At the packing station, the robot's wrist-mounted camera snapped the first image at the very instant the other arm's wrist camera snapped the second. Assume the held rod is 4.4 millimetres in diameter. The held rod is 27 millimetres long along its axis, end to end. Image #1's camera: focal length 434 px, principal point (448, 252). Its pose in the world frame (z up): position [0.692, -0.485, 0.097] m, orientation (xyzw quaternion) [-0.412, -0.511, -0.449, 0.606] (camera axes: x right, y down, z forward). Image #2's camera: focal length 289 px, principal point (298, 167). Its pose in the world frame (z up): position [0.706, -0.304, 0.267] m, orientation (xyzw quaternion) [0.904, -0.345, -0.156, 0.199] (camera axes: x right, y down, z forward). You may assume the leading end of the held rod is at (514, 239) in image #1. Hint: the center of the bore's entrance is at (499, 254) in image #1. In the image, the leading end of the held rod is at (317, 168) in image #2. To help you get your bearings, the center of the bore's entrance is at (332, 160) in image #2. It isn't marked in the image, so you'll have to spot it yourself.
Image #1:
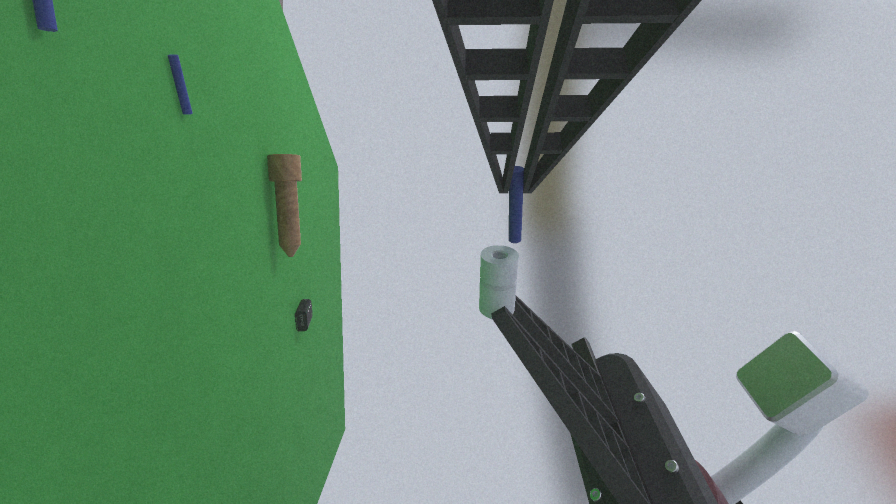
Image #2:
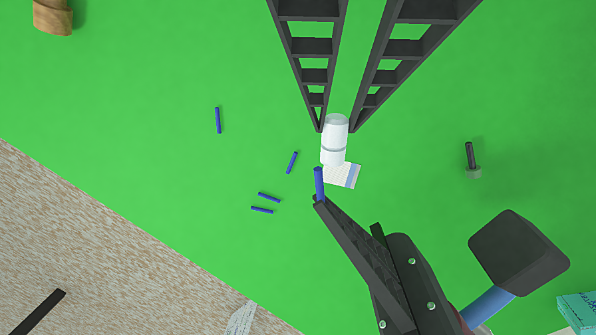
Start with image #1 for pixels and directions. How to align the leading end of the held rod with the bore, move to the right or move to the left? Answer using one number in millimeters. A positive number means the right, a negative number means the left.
-5
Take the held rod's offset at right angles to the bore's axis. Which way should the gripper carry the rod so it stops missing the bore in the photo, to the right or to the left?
It should carry it to the left.
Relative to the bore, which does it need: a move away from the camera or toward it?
toward
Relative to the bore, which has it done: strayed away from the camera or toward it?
away
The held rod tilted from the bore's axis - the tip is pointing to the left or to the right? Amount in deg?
2° right
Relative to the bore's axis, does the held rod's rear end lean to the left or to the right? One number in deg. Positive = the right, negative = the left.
-2
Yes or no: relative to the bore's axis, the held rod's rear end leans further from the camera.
no
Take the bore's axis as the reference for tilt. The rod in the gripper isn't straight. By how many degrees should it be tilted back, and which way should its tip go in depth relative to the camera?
9°, tip toward the camera
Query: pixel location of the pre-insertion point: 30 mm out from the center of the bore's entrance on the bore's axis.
(504, 166)
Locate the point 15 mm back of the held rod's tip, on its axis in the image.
(515, 202)
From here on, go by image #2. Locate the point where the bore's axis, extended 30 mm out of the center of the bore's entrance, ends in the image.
(327, 206)
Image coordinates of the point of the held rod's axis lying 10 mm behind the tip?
(319, 184)
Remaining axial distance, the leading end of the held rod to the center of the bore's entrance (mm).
1 mm
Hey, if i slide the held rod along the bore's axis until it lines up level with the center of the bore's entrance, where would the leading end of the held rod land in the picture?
(317, 166)
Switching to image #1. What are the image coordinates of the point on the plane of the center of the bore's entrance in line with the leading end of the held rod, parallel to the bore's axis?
(514, 243)
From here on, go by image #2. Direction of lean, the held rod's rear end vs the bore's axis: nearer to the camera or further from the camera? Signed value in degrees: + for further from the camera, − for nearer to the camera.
5
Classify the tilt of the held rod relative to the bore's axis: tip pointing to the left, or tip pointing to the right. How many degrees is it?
8° left
